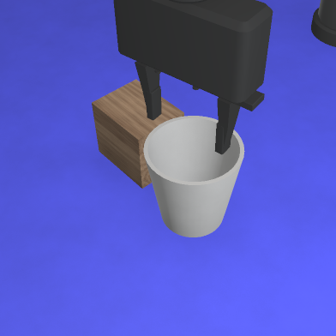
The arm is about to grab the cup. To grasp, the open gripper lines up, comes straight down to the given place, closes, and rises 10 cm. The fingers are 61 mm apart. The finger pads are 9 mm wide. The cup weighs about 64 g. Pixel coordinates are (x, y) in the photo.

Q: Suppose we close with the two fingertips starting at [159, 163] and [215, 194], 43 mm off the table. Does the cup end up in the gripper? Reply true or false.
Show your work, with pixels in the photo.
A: Way in: a finger hits the cup at [152, 134].
Answer: false
